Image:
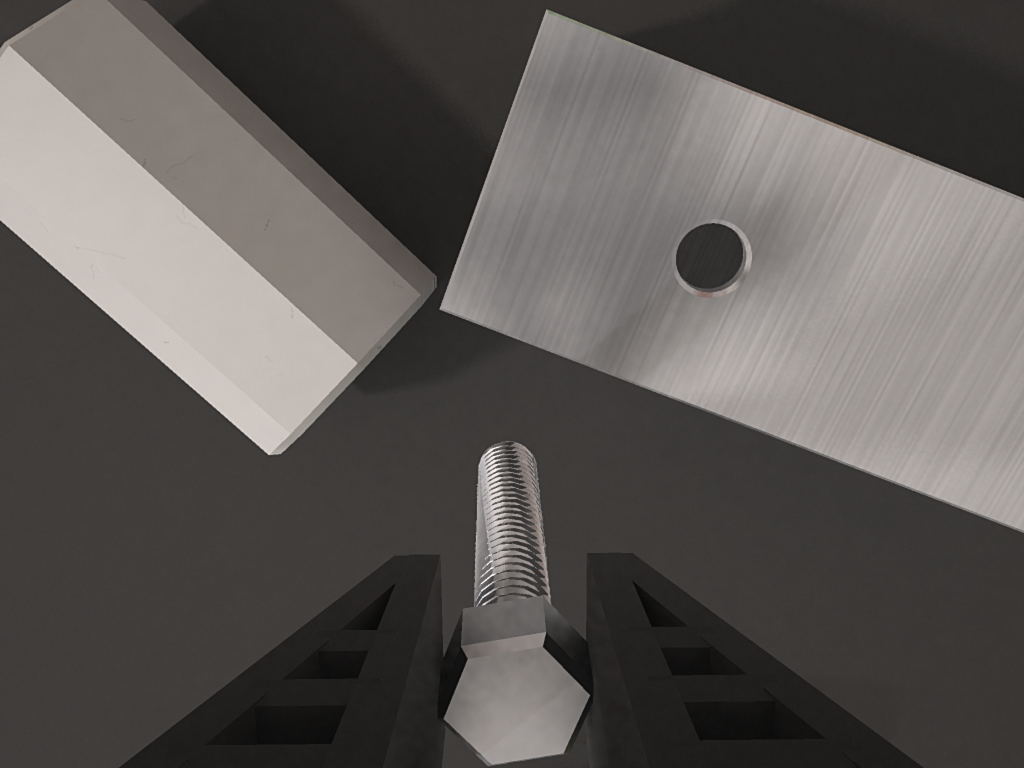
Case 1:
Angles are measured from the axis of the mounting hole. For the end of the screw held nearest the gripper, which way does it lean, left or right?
right

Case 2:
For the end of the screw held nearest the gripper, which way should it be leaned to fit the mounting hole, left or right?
left

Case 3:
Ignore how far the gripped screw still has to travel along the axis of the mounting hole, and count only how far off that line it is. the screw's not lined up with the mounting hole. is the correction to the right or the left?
to the right

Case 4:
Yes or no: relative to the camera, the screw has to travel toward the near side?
Yes

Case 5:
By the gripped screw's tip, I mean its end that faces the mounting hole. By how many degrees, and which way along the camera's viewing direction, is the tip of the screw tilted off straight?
2° toward the camera
